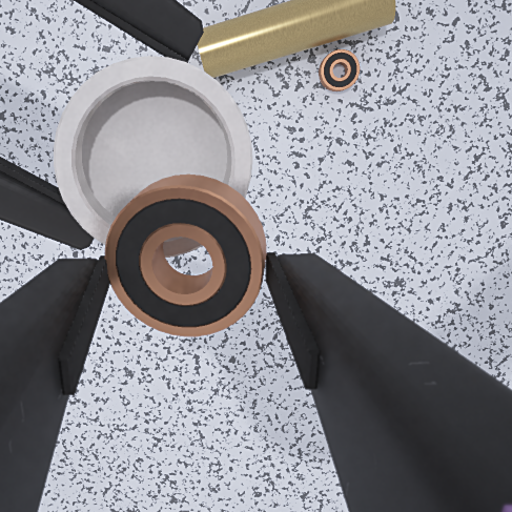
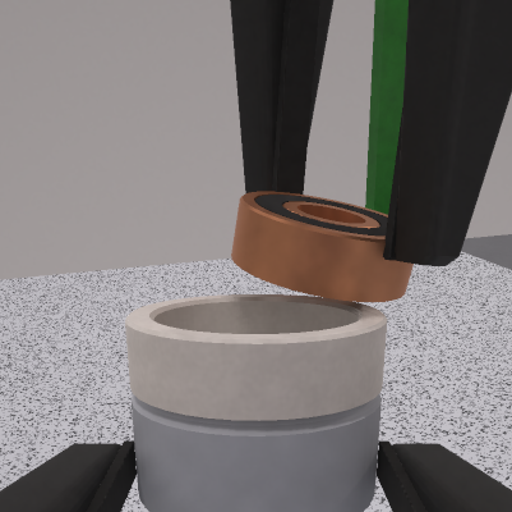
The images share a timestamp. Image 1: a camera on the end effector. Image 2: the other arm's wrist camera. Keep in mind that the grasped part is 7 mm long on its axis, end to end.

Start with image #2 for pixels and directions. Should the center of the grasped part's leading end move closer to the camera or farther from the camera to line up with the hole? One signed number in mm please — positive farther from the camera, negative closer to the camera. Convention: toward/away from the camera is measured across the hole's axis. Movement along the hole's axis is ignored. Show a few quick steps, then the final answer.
Leading end at (318, 271), hole at (256, 312)
Gap along the axis ≈ 3.6 mm
Pushed straight in, it lands at (317, 298)
Its miss has a component of 14.8 px farther from the camera
Scale that way ≈ 1.27 px/mm
Offset = 14.8 / 1.27 = 11.7 mm
Final answer: -11.7
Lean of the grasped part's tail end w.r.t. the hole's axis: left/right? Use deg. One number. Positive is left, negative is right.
-11
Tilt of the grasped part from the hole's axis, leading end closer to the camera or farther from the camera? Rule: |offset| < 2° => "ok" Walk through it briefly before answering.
If it were straight, the grasped part would be seen about 84° from end-on
It's seen about 76° from end-on
Its tail end leans 84 - 76 = 8° closer to the camera, so its leading end points farther from the camera
Final answer: Farther
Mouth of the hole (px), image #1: (153, 163)
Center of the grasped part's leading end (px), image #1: (191, 249)
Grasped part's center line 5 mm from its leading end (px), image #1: (185, 260)
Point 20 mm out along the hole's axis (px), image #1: (150, 183)
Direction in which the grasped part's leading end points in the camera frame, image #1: [0.17, -0.39, 0.90]
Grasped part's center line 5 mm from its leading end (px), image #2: (327, 232)
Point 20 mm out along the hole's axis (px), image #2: (255, 125)
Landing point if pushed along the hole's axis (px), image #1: (190, 243)
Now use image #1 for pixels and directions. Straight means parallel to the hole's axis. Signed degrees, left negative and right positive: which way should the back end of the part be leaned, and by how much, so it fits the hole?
+12°
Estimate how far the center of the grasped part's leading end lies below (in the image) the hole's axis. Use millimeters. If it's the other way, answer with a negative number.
12.8
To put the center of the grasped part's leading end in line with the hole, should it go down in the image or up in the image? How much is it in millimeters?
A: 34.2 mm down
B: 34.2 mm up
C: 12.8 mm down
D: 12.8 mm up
D
